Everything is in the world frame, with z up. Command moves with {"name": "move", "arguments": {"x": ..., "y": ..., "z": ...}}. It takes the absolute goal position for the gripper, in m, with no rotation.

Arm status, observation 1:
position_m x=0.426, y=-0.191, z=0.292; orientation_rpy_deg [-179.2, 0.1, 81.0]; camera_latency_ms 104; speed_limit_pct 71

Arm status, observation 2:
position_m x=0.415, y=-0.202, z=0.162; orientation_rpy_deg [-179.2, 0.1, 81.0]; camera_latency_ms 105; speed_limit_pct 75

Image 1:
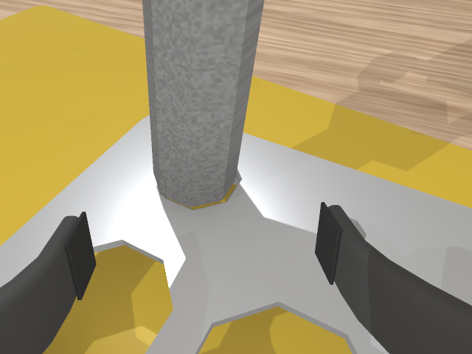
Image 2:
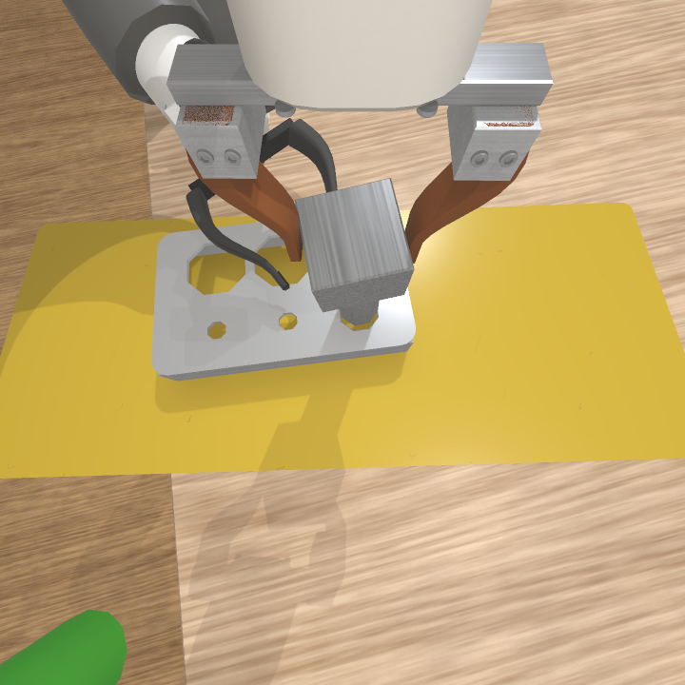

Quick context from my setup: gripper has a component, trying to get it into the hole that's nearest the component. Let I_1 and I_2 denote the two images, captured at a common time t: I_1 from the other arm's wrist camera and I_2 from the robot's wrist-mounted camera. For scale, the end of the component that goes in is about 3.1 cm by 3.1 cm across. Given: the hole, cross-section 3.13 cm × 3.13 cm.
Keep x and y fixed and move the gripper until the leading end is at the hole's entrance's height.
{"name": "move", "arguments": {"x": 0.415, "y": -0.202, "z": 0.160}}

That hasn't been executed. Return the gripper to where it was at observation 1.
{"name": "move", "arguments": {"x": 0.426, "y": -0.191, "z": 0.292}}

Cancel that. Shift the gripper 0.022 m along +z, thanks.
{"name": "move", "arguments": {"x": 0.415, "y": -0.202, "z": 0.184}}
